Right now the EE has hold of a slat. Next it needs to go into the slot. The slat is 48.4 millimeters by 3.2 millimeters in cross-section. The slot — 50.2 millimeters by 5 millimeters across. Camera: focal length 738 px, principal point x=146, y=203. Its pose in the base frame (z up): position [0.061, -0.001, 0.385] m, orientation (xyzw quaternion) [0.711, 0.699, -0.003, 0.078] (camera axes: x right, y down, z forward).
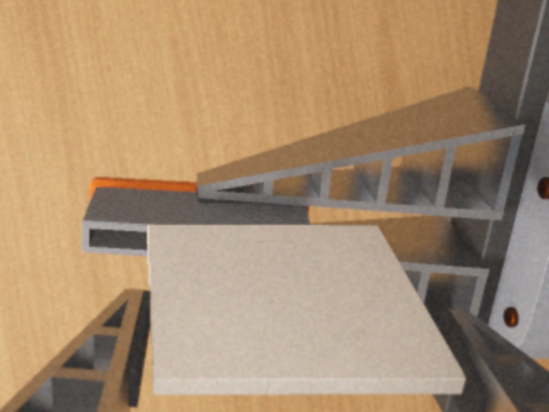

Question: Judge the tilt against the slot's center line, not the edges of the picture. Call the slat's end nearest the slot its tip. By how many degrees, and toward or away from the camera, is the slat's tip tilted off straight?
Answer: 3 degrees, toward the camera.

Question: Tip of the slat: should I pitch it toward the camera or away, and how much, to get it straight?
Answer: Away, 3°

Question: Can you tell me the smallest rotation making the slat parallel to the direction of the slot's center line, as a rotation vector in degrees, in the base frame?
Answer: [6, -3, -2]

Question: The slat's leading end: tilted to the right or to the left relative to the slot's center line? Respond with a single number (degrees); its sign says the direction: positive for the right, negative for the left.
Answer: -7

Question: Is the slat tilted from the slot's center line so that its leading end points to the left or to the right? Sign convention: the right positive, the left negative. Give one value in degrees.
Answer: -7

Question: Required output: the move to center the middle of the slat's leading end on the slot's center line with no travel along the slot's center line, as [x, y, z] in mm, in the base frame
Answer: [9.1, -15.0, -3.1]

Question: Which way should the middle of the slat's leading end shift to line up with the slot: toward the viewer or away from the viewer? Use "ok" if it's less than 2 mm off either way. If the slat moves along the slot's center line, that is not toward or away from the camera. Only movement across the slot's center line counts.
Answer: away

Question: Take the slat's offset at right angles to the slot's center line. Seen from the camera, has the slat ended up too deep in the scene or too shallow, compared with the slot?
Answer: Too shallow

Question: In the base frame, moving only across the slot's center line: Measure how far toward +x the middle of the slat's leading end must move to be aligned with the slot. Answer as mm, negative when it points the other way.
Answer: +9.1

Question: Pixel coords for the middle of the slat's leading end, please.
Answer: x=262, y=231

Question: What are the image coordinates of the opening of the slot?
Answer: x=194, y=244

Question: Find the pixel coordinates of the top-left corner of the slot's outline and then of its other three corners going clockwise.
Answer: x=88, y=228, x=304, y=241, x=302, y=260, x=89, y=246

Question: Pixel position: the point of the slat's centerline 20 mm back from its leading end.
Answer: x=278, y=285

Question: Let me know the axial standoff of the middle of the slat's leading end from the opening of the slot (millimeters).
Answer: 12.4

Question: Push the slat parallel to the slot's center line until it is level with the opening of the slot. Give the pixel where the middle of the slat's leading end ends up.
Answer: x=259, y=206
